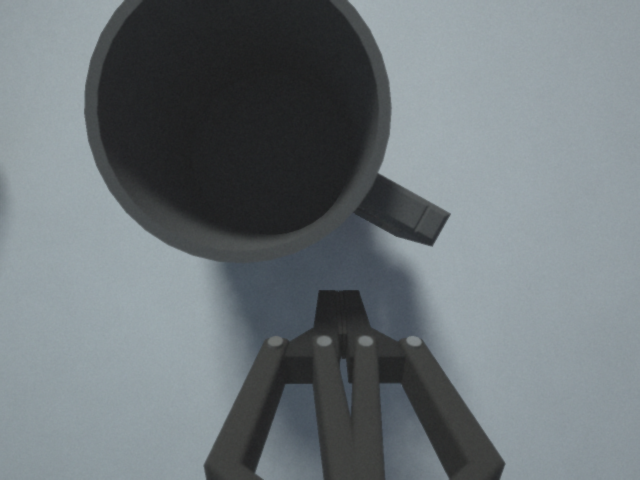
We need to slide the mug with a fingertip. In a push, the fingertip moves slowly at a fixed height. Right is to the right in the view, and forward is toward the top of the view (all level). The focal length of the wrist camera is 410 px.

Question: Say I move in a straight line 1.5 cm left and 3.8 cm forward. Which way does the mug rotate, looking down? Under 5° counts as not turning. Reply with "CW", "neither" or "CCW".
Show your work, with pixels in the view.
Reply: The push goes from (338, 302) to (299, 204).
In the view, it goes mostly up.
The center of mass is at (275, 150). Projected to the push's height, it's at (272, 146).
The push's line passes through the center of mass.
Pushing up, through the center of mass, slides it with almost no turn.
Answer: neither
